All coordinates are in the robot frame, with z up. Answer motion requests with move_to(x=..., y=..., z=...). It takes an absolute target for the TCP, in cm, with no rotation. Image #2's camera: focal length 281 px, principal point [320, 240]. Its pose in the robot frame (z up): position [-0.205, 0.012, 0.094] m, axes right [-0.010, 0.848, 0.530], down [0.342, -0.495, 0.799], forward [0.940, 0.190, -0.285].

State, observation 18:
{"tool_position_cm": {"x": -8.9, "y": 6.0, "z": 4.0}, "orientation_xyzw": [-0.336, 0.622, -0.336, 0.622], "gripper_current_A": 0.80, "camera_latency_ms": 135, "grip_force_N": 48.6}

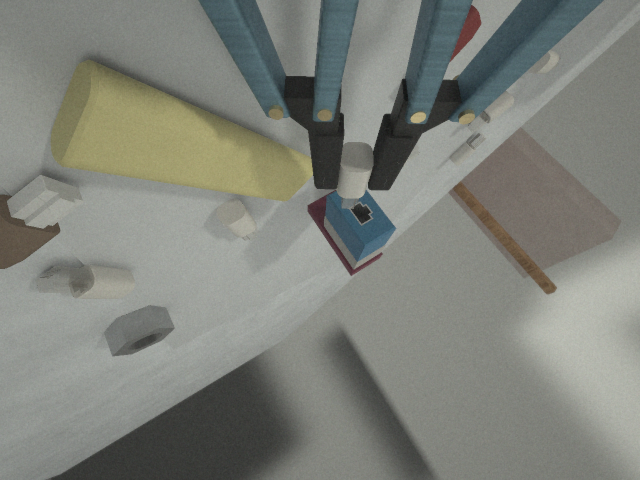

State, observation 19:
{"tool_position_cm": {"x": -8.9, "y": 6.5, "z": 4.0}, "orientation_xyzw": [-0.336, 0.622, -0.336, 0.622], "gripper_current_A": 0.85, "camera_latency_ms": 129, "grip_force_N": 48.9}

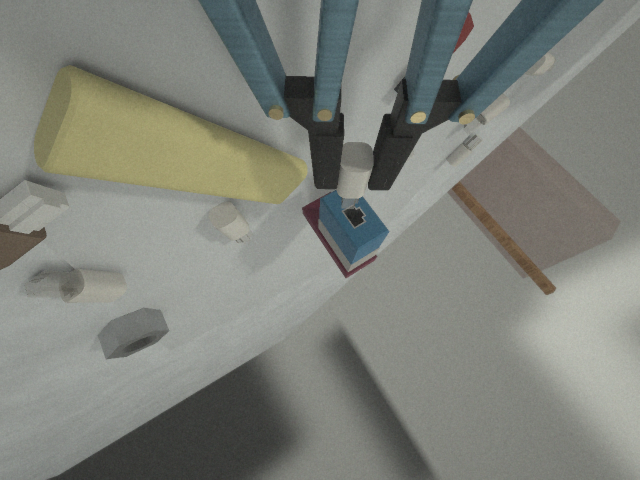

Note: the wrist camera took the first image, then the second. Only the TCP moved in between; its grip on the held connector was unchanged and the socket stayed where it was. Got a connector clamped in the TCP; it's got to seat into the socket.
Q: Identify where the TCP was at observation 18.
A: {"x": -8.9, "y": 6.0, "z": 4.0}
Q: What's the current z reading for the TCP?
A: 4.0 cm
